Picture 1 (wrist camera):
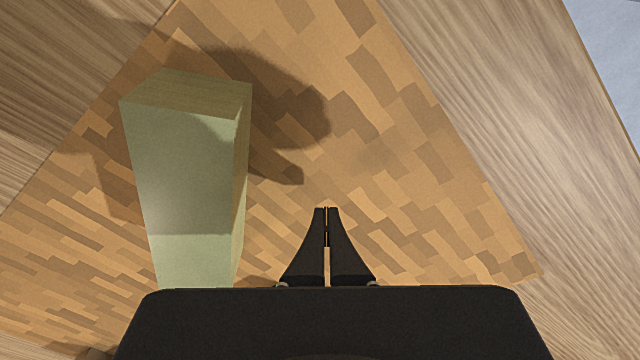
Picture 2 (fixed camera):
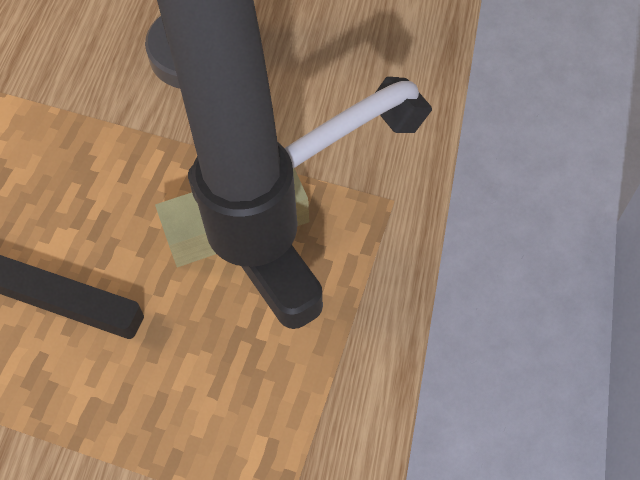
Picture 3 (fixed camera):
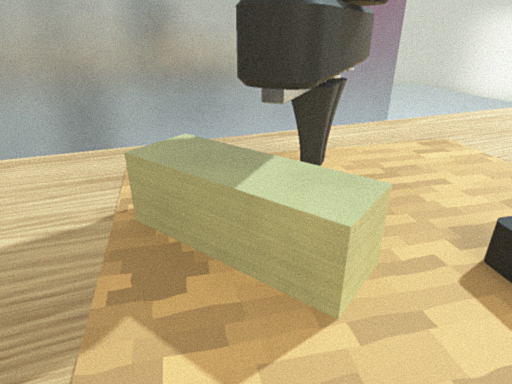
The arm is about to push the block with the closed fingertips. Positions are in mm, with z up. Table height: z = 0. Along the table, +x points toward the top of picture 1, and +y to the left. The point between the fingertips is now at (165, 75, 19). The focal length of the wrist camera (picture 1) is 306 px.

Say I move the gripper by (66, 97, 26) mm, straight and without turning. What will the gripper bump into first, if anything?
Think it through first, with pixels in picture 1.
Path of the gripper's tip: (326, 214) to (43, 124)
Height above the table: 19 mm to 44 mm
After 42 mm, a finger hits the block at (231, 196).
Answer: The block
